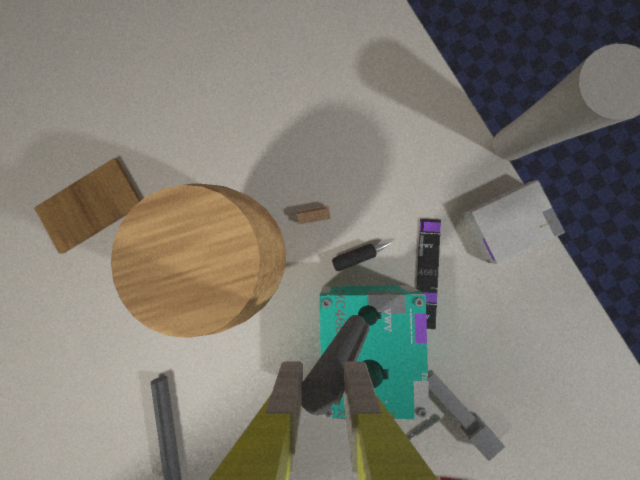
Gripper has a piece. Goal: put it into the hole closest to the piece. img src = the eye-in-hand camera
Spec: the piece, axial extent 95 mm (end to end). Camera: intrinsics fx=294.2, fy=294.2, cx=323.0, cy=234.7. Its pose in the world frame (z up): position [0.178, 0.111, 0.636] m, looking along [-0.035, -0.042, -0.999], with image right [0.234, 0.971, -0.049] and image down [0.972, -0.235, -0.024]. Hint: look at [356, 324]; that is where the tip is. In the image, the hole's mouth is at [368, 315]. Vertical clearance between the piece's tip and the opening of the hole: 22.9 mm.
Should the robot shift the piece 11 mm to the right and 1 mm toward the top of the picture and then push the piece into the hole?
Not yet. Swing the piece's back end 13° to the right, pivoting on its tip. Then make that move, and push it straight in.

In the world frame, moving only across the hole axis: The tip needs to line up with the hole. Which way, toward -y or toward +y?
+y

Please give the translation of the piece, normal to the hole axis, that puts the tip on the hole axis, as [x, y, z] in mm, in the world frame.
[1.6, 10.4, 0.0]

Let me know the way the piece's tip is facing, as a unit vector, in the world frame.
[0.03, 0.22, -0.97]

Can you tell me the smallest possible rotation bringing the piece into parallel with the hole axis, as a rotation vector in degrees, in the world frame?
[-13, 2, 0]

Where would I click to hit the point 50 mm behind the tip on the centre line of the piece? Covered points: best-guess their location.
[340, 352]

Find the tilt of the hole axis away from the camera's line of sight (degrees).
15°

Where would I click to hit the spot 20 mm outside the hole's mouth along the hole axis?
[371, 322]

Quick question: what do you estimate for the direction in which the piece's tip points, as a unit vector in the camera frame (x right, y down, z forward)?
[0.27, 0.00, 0.96]

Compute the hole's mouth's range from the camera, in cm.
23.7 cm

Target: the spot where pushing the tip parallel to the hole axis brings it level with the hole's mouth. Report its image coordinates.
[354, 316]

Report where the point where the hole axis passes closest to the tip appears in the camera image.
[371, 323]

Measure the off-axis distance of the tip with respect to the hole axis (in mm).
11 mm
